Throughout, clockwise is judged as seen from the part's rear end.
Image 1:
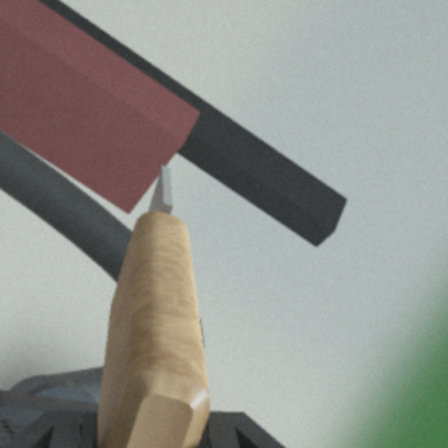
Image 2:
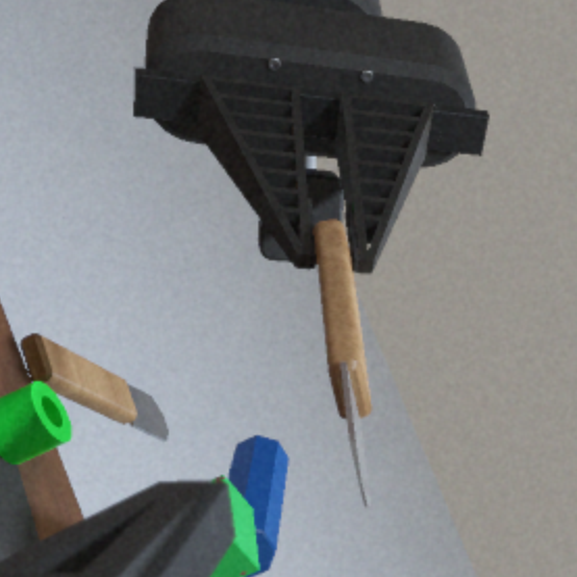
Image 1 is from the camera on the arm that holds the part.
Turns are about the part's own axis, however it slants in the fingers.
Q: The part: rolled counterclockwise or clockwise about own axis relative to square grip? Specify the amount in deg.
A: 16° clockwise
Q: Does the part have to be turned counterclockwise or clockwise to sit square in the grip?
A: counterclockwise
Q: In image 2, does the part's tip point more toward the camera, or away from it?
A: toward
